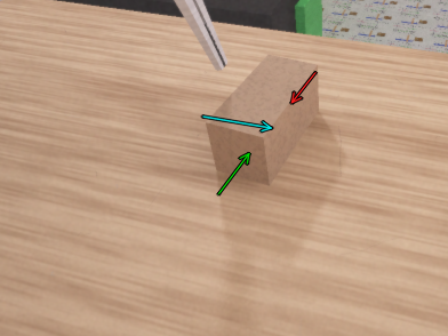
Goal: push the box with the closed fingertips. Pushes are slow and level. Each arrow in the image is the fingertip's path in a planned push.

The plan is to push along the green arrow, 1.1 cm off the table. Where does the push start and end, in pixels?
From [218, 194] to [249, 153]

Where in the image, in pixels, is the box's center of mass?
[268, 115]

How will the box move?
It slides along with almost no turn.
